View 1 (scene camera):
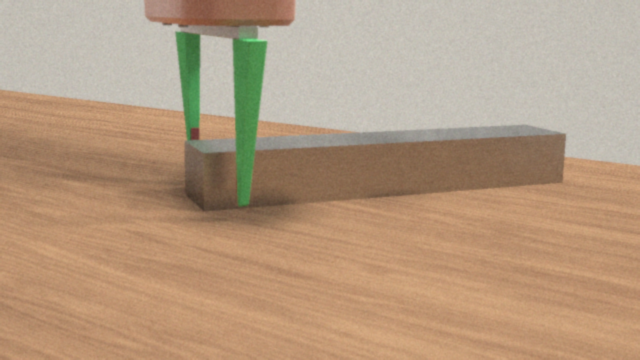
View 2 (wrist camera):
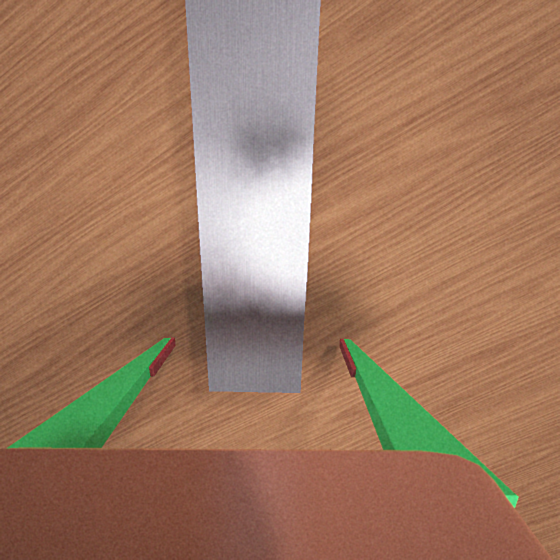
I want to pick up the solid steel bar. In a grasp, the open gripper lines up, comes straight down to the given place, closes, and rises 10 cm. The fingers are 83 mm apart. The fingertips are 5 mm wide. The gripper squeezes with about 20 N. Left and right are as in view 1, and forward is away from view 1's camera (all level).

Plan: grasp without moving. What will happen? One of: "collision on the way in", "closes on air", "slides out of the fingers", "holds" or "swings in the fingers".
swings in the fingers
